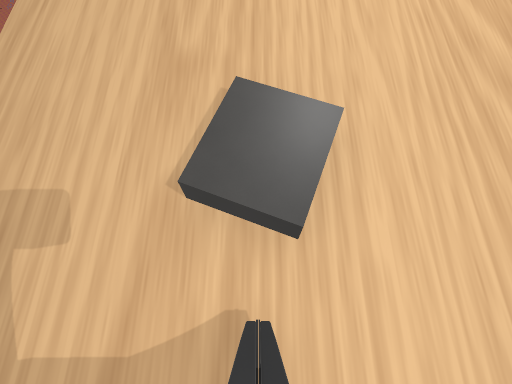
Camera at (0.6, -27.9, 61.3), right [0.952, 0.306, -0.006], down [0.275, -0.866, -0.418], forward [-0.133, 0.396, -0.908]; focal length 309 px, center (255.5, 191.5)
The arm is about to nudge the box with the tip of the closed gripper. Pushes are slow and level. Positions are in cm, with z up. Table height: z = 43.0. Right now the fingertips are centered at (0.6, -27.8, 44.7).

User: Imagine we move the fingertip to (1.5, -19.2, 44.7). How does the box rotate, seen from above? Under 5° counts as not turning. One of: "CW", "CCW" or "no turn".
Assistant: CCW

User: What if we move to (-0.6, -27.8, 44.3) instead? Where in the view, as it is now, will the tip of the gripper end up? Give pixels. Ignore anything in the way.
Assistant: (235, 325)

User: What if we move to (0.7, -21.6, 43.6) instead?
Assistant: (291, 225)

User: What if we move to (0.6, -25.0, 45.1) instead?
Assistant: (275, 275)
